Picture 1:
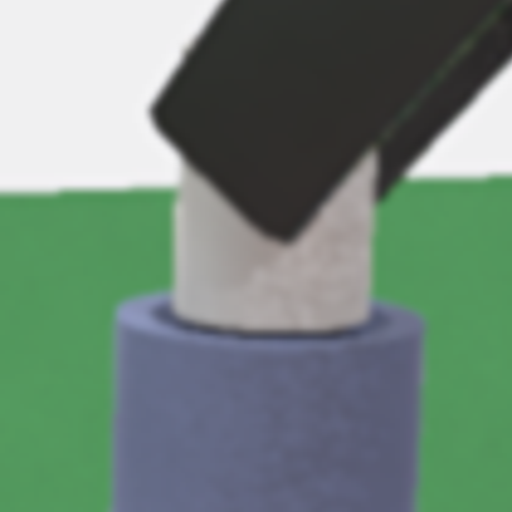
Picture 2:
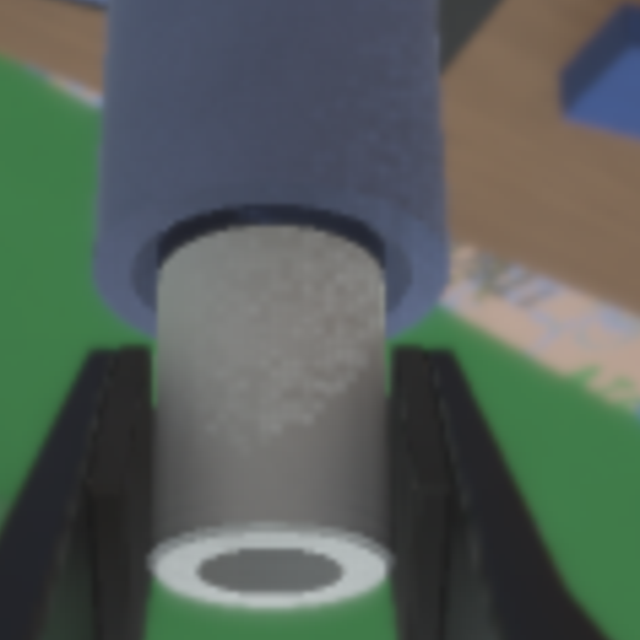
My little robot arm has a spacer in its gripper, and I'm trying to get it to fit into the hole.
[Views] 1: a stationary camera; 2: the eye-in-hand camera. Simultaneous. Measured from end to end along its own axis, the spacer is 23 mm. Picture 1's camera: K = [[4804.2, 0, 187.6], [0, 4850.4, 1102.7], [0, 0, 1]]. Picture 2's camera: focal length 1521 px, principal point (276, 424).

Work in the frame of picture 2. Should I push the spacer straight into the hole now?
Yes. It's lined up and straight, so guide it straight in.
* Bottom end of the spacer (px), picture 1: (270, 311)
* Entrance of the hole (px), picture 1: (270, 316)
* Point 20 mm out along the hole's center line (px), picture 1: (279, 81)
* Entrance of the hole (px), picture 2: (271, 280)
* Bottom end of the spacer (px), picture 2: (271, 285)
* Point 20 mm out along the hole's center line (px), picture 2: (270, 526)
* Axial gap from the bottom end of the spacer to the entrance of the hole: 0.4 mm
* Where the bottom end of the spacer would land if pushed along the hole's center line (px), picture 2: (271, 280)
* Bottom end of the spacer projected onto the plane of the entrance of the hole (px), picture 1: (270, 316)
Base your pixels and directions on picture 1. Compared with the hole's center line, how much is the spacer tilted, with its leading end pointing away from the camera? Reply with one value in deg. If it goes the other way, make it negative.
0
